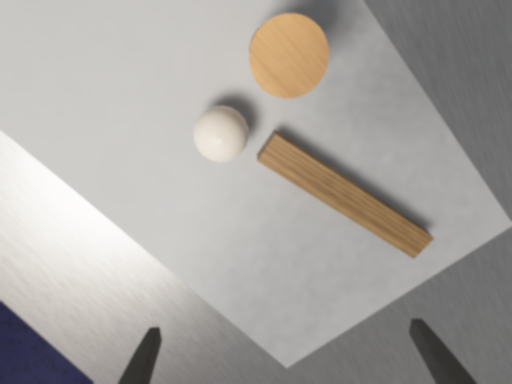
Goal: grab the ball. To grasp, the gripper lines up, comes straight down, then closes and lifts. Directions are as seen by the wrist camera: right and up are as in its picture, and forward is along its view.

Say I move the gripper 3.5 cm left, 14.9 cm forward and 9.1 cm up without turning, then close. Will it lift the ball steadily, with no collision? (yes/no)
yes

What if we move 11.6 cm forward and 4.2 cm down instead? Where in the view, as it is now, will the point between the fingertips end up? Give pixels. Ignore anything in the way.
[271, 325]

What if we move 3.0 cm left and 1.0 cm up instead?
[201, 302]

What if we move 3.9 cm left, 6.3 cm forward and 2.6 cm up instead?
[202, 234]

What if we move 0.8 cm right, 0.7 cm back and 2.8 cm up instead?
[312, 252]

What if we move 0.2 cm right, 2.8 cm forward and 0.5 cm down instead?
[285, 316]

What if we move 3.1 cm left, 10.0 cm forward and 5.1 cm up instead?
[224, 188]

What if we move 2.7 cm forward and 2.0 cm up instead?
[280, 257]
